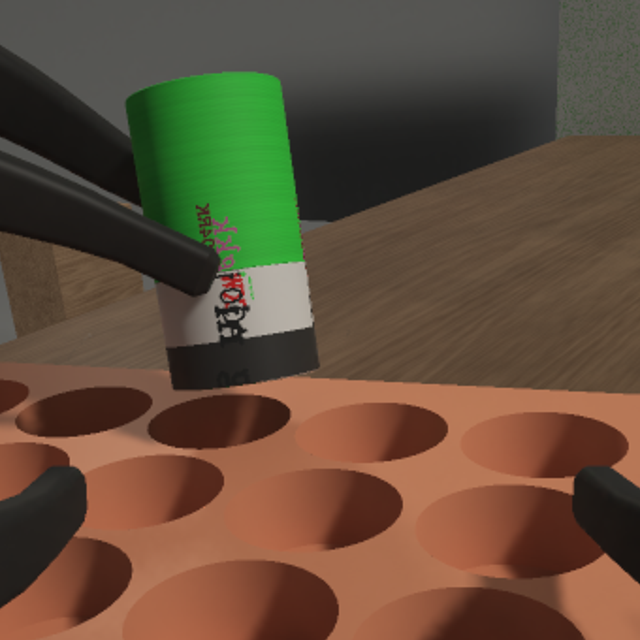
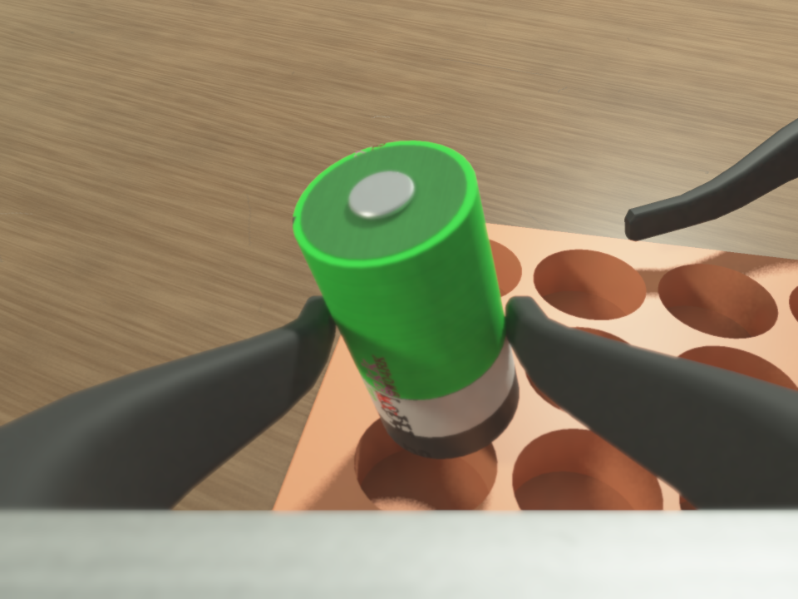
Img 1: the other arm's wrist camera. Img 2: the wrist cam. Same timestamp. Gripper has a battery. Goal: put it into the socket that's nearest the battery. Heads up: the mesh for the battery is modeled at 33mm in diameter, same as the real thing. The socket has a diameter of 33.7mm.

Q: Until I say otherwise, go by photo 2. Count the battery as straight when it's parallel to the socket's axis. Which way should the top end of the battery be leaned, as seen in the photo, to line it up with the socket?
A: Right
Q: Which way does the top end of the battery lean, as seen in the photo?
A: Left
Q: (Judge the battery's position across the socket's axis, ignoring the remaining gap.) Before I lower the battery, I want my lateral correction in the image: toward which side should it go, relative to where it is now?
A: The left.
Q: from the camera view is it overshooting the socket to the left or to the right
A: to the right
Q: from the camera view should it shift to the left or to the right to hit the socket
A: to the left
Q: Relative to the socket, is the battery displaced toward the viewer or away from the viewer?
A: Away from the viewer
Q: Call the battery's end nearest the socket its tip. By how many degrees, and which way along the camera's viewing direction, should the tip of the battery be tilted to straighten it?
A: 7° toward the camera
